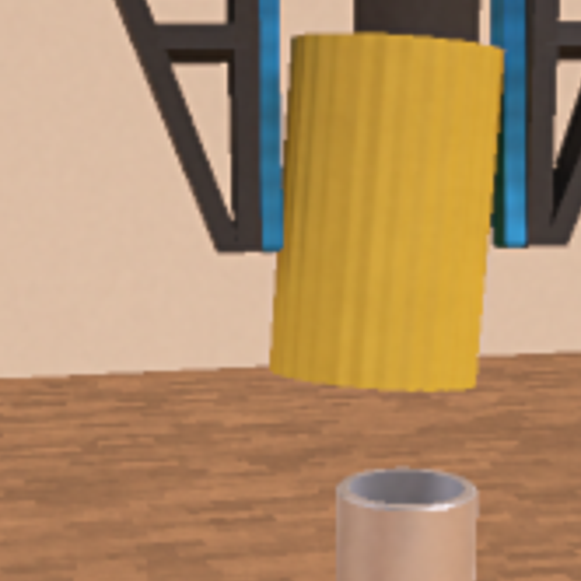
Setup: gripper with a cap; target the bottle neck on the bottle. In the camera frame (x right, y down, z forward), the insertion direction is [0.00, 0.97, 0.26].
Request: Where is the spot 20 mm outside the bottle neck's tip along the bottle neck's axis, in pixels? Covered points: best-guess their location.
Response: [409, 282]
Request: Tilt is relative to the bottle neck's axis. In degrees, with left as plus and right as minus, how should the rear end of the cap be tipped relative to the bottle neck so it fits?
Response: +4°
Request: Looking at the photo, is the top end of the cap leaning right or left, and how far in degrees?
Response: Right, 4°
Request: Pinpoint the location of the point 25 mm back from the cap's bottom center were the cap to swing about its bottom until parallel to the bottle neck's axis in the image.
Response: [374, 100]
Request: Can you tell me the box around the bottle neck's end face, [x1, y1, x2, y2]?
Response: [335, 467, 477, 508]
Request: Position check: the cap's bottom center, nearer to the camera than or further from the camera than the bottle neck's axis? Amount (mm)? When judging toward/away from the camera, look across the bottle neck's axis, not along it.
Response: nearer, 4.0 mm
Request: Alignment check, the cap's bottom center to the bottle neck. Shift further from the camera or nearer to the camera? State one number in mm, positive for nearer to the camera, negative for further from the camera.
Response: -4.0
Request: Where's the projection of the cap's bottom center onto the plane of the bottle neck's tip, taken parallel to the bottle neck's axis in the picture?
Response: [370, 498]
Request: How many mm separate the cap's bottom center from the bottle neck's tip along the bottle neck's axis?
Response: 11.8 mm
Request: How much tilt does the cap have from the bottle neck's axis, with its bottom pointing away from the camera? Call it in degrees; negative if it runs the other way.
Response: -7
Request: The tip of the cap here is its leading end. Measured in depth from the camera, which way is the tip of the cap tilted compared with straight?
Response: Toward the camera
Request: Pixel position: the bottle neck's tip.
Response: [406, 487]
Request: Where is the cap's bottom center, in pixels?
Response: [372, 376]
